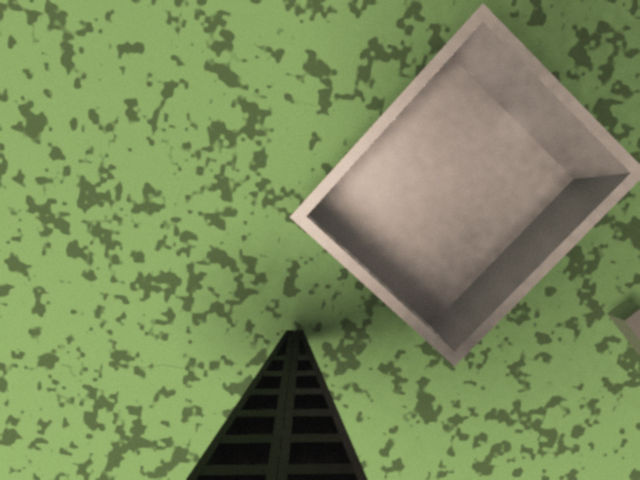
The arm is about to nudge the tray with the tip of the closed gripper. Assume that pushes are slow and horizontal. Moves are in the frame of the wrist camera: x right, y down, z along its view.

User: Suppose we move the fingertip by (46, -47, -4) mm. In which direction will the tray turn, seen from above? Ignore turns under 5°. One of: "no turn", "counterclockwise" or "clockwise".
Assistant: no turn

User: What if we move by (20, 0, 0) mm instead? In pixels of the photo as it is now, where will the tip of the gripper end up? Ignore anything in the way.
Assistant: (342, 339)
